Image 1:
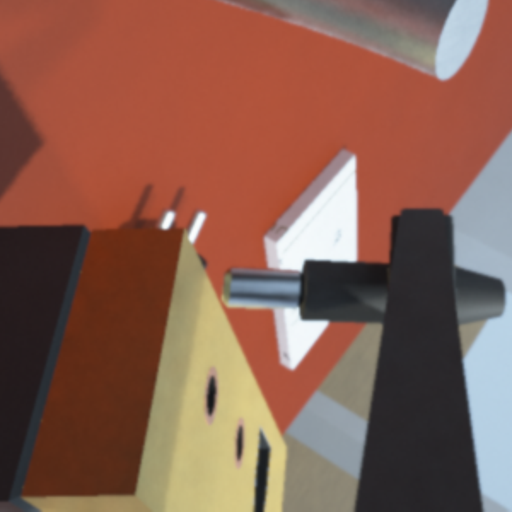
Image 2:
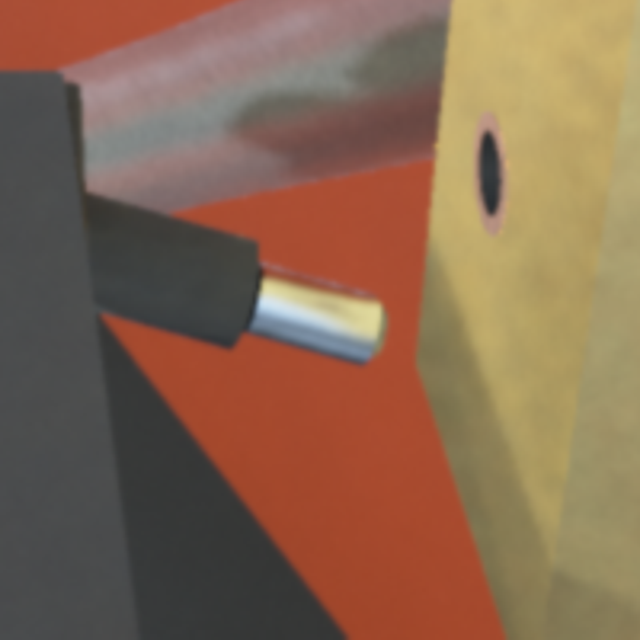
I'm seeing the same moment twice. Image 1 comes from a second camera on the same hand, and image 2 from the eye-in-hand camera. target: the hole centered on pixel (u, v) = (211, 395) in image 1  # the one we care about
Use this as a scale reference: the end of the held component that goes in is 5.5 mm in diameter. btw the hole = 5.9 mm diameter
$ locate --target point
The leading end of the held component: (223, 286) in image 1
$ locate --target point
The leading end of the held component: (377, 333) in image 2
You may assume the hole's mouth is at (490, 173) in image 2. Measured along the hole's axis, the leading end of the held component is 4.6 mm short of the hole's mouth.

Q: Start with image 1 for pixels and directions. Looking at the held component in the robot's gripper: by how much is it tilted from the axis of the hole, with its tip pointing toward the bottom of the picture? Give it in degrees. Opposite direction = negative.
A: -2
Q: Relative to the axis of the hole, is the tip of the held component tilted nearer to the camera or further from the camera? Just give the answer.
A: Nearer
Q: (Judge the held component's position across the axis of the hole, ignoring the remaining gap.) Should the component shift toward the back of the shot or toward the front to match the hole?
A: Toward the back
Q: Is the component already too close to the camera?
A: Yes
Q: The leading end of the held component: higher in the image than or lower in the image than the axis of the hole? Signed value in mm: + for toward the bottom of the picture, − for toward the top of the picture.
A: -15.1
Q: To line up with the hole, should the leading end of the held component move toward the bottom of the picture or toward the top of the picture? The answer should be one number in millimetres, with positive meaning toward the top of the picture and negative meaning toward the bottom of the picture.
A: -15.1
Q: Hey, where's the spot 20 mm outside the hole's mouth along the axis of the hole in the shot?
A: (344, 393)
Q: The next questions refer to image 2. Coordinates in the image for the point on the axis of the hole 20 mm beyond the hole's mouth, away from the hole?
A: (196, 169)
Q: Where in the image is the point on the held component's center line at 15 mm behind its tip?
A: (192, 280)
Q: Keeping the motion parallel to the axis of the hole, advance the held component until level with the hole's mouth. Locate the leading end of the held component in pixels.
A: (437, 334)
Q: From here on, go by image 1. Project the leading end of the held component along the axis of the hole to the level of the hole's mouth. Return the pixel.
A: (190, 286)
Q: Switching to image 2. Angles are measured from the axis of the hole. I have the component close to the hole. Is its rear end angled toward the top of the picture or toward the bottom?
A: Top
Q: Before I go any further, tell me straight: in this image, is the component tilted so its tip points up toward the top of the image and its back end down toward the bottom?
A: No
